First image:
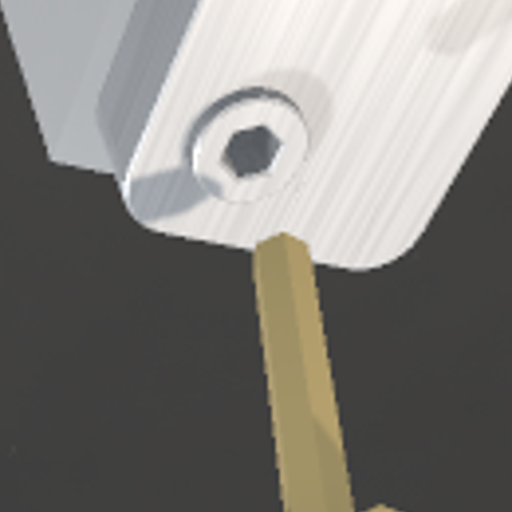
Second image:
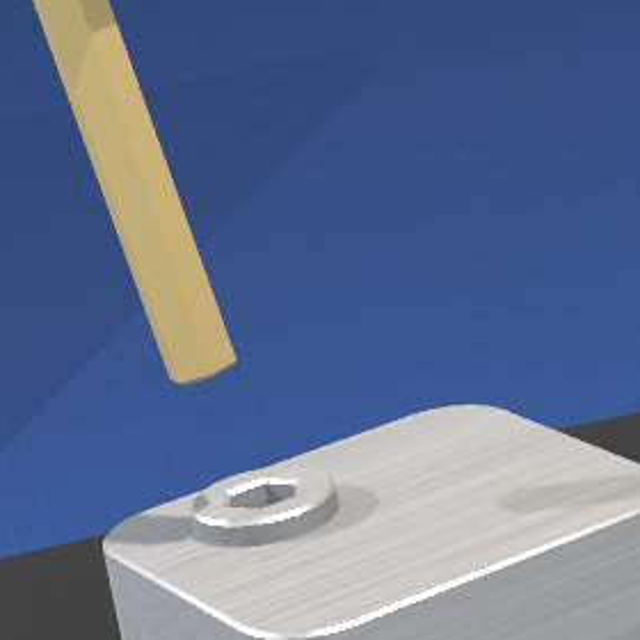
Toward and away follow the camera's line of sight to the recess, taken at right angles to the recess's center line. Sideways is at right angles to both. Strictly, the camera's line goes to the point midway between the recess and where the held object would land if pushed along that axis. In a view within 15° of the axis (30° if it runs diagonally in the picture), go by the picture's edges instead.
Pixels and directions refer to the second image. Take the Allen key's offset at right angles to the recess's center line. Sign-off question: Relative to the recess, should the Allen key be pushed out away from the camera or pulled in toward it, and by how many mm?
Out away from the camera, 2.6 mm
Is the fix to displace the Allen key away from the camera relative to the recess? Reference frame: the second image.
Yes
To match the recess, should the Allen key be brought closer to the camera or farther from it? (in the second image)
Farther
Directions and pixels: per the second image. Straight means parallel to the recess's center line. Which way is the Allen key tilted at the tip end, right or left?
Right
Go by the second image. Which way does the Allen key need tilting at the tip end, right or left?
Left
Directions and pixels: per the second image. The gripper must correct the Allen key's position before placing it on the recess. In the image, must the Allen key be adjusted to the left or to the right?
To the right
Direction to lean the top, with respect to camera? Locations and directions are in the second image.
Toward the camera.
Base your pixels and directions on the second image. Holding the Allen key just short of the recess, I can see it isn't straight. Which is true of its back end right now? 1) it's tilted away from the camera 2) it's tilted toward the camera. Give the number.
1
